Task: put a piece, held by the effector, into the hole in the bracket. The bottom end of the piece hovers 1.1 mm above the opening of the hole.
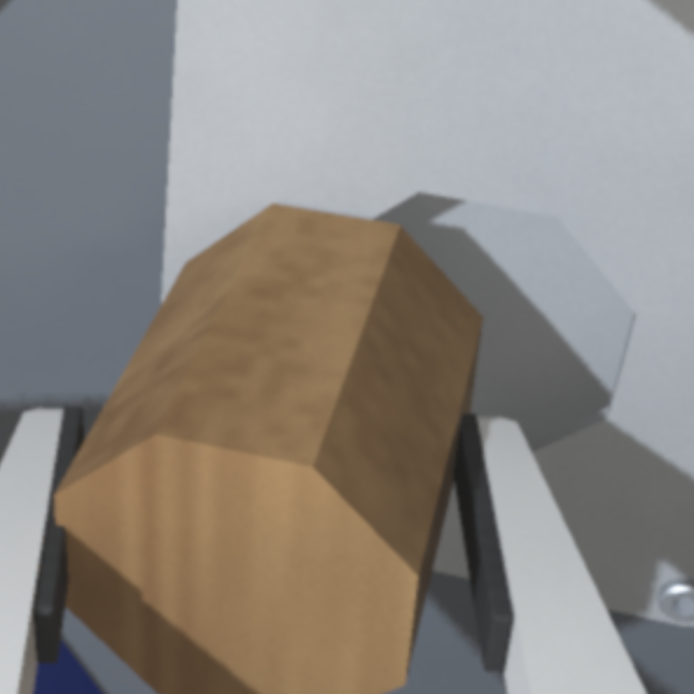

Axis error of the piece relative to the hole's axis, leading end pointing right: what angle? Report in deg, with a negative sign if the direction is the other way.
+3
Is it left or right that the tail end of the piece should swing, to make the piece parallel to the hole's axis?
right
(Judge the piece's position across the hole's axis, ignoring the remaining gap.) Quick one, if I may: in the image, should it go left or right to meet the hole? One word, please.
right
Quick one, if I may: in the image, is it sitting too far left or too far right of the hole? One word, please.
left
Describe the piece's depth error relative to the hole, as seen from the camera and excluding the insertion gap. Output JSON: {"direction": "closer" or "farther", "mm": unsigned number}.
{"direction": "farther", "mm": 5}
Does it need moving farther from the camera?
No.
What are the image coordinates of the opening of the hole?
(462, 336)
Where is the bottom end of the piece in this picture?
(327, 339)
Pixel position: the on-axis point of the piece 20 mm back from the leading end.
(287, 441)
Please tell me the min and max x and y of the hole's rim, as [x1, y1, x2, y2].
[303, 195, 631, 462]
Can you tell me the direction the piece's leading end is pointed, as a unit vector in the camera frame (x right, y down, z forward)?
[0.28, -0.51, 0.81]
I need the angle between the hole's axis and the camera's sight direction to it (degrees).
37
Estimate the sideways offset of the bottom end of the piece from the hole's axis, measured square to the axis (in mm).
17
